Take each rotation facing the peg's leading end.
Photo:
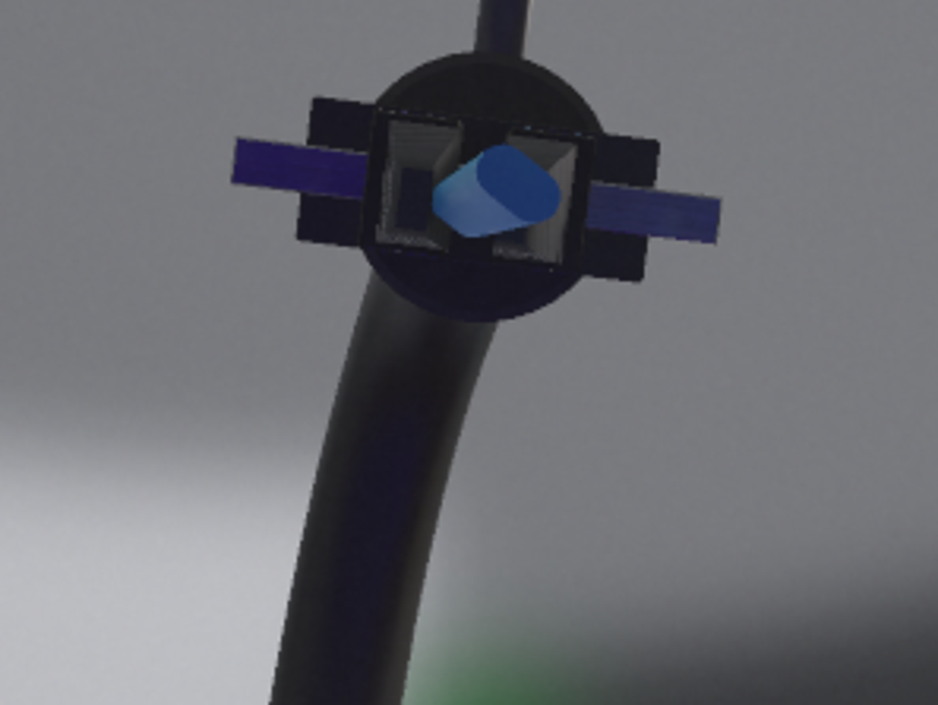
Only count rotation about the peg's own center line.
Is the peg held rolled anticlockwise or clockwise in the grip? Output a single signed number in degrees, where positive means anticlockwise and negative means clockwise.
-31
